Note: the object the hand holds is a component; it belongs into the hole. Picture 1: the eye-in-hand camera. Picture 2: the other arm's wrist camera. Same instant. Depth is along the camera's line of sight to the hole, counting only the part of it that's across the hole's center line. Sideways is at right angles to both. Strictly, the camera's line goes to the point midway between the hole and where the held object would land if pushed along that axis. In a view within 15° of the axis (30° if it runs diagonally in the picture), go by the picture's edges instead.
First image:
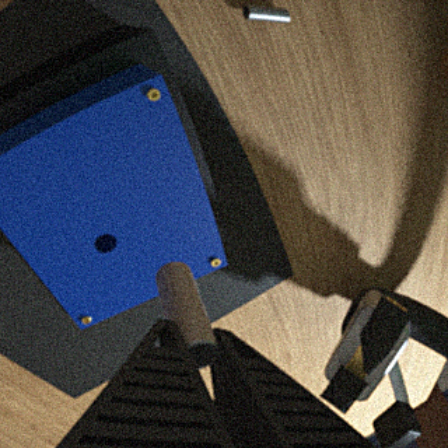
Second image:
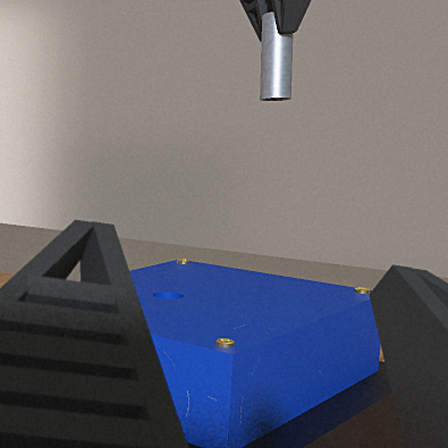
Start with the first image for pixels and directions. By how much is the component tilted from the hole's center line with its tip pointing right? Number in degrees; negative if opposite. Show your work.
Tip at (173, 276)
20 mm back along its center line: (191, 335)
If it were straight, that would be at (201, 337)
The difference has a component of 9.0 px left
At about 4.68 px/mm, that's 9.0 / 4.68 = 1.9 mm
Its rear end leans asin(1.9 / 20) = 5° that way, so its tip points right
=> 5

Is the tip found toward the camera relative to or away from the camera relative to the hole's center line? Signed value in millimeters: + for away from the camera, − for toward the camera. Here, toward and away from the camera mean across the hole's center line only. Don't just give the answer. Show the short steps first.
The first image: tip at (173, 276), hole at (105, 243)
The second image: tip at (275, 99), hole at (168, 295)
Let g be the gap along the axis, d the offset away from the first image's camera, and s the offset to the right in the first image
s ≈ 16.0 mm
In the first image it looks 12.6 mm out along the axis: 0.59 g + 0.81 d - 0.07 s = 12.6
In the second image it looks 62.7 mm out along the axis: 0.97 g - 0.18 d - 0.14 s = 62.7
Solving: g = 61.7 mm, d = -28.0 mm
=> -28.0
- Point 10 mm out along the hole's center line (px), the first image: (110, 257)
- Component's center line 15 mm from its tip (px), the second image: (276, 50)
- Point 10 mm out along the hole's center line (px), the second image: (169, 264)
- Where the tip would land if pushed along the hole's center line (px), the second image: (261, 291)
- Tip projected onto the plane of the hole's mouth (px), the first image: (120, 173)
